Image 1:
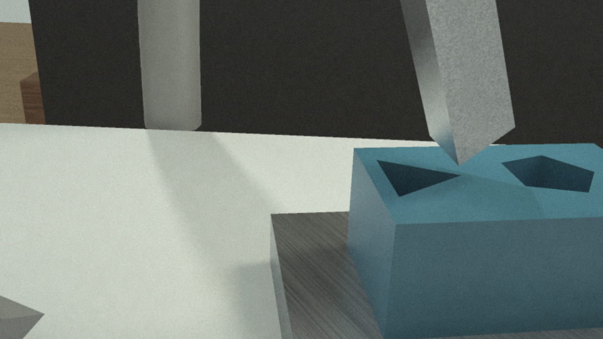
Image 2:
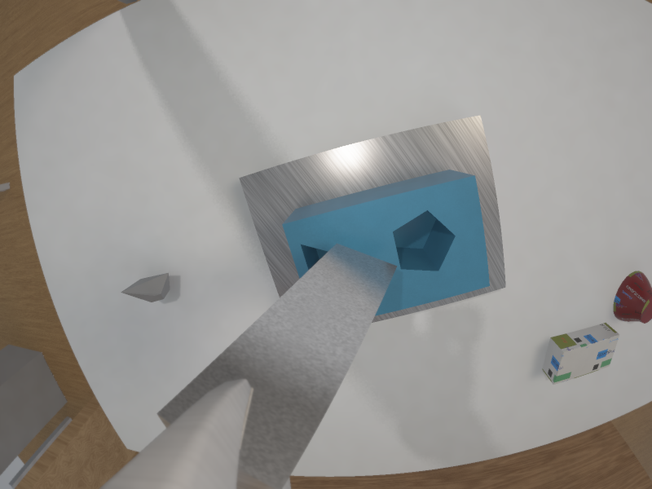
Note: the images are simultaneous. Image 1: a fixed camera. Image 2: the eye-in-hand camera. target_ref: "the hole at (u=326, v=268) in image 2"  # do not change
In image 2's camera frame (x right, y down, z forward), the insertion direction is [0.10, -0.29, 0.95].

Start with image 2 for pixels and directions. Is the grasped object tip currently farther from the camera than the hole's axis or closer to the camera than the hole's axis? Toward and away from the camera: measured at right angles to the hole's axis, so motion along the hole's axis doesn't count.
closer
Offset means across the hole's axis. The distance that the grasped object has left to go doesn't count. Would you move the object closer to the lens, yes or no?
No
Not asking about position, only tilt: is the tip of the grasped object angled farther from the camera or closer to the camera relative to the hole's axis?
closer
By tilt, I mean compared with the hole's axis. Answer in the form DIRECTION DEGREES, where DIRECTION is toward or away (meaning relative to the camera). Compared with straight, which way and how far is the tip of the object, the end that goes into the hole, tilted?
toward 4.2
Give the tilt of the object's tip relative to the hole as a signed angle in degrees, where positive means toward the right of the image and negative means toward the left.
+17.5°
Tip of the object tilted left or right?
Right
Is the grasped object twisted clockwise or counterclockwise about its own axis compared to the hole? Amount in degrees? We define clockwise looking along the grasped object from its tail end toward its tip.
0.0°
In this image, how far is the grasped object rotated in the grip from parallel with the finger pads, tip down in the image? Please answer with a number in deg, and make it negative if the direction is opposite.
1.7
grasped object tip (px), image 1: (467, 142)
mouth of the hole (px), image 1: (412, 176)
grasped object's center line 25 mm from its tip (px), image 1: (456, 84)
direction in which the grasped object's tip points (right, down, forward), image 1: [0.28, 0.87, 0.40]
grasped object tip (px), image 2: (361, 270)
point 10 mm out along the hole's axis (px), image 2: (324, 274)
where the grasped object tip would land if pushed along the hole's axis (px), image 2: (360, 261)
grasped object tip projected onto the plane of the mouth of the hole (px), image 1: (462, 176)
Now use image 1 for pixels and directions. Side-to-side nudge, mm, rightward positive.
-20 mm
